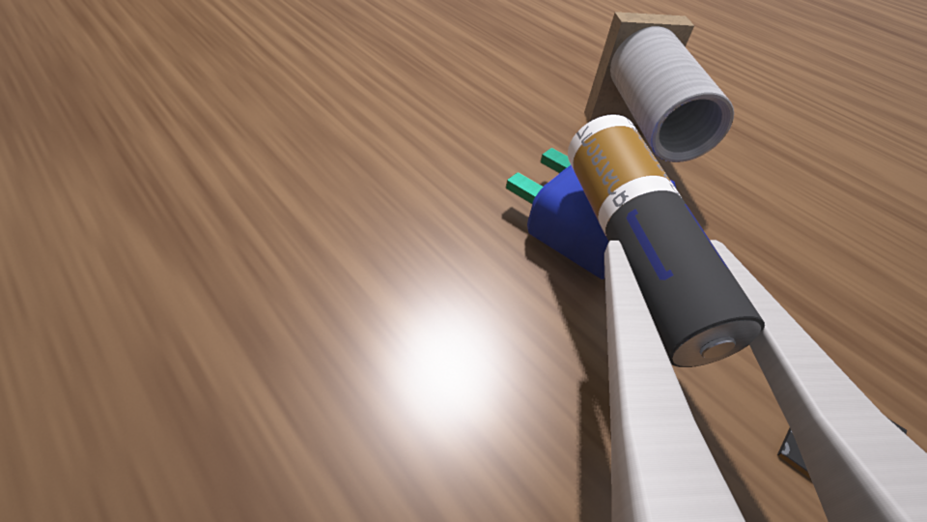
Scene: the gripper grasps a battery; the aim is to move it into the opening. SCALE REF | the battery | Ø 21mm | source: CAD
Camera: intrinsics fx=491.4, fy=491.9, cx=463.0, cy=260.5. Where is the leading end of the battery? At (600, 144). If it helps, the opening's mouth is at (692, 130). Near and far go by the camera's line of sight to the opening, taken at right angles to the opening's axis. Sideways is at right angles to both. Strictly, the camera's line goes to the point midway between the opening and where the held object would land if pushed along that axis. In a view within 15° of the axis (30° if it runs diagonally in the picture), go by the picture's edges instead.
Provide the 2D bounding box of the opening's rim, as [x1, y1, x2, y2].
[660, 102, 724, 155]

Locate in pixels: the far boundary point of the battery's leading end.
(614, 163)

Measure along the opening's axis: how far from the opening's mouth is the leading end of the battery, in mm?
19.5 mm

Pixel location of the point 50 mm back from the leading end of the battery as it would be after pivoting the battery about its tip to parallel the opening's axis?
(658, 269)

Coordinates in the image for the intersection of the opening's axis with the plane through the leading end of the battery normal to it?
(716, 164)

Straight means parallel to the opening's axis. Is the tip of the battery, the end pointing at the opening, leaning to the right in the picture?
No

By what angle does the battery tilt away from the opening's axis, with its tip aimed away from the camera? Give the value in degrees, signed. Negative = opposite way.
-5.1

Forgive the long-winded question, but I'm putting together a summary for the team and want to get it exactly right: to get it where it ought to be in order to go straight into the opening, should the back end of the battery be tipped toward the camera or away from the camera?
Toward

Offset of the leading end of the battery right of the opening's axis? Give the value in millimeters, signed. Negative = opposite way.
-25.5

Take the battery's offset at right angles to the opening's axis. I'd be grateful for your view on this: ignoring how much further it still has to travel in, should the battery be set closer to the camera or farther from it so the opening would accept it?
farther

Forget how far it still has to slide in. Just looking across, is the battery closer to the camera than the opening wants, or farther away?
closer
